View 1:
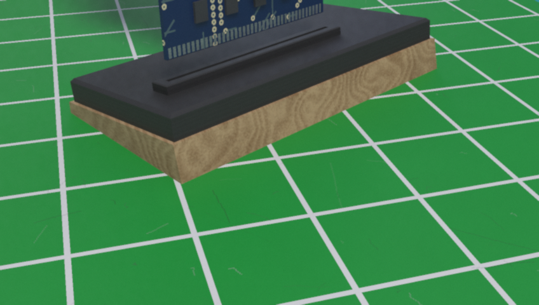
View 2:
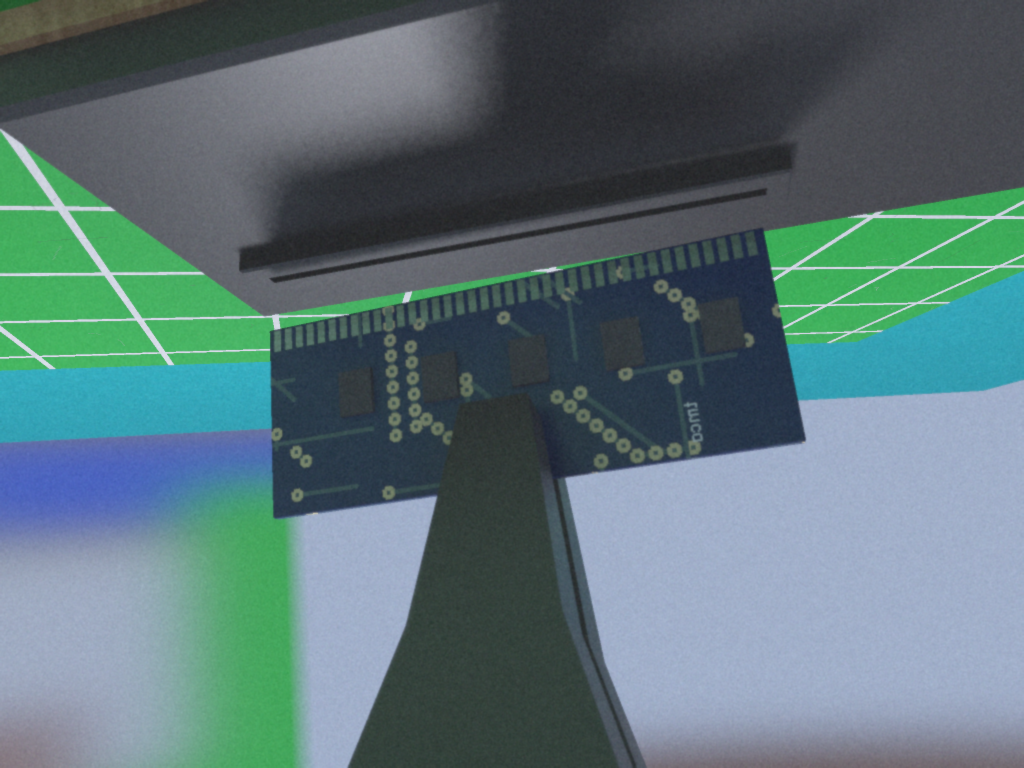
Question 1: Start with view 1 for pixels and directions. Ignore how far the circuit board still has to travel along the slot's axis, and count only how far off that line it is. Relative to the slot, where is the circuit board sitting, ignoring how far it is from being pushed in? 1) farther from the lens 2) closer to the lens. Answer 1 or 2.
2
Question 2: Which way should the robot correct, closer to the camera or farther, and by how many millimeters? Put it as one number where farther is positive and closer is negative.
+1.5 mm
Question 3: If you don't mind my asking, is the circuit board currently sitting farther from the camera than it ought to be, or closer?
closer
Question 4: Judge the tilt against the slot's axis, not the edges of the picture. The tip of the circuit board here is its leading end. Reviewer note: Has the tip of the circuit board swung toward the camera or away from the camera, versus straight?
The tip has swung 2° away from the camera.
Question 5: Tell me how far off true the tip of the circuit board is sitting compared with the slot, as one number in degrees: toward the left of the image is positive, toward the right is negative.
3°
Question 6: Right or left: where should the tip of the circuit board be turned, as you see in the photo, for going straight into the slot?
right
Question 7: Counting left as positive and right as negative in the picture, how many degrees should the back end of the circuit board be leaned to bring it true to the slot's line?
3°
